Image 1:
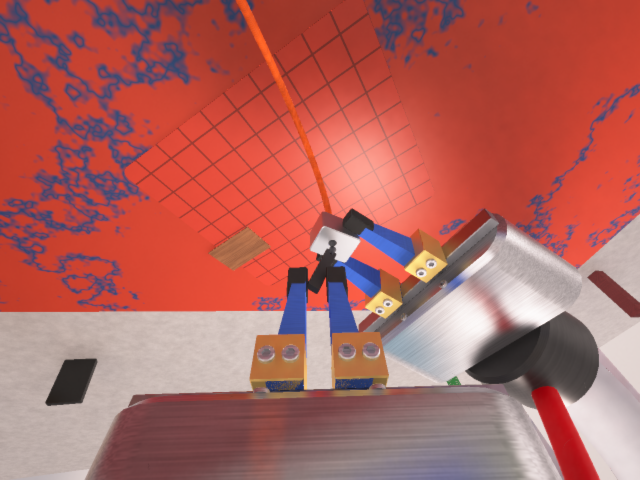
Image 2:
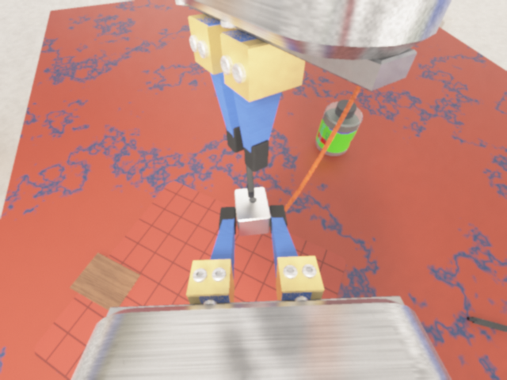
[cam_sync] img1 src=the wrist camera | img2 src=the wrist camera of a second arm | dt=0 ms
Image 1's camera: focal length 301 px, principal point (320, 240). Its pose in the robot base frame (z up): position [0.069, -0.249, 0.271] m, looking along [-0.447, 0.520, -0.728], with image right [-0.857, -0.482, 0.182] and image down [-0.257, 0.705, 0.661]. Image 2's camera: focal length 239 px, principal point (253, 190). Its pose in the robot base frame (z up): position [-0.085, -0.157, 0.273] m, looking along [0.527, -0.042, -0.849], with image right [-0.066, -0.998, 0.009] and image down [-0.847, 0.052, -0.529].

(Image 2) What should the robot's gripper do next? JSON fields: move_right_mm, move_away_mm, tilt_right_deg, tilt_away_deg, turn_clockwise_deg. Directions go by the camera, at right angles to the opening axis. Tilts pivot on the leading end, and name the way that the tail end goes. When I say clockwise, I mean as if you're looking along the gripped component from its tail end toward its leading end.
{"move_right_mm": 0.9, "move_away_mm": 0.6, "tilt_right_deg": 3, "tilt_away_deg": -19, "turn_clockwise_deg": 0}
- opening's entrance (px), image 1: (332, 243)
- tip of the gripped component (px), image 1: (332, 249)
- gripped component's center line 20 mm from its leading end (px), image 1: (322, 268)
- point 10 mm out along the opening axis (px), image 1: (333, 254)
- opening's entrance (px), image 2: (252, 199)
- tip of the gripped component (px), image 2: (251, 196)
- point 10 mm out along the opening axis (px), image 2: (252, 188)
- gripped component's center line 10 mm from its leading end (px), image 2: (250, 180)
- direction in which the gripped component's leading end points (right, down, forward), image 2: [0.06, 0.88, 0.47]
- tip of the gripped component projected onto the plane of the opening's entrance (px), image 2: (251, 200)
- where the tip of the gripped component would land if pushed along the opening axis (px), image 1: (332, 244)
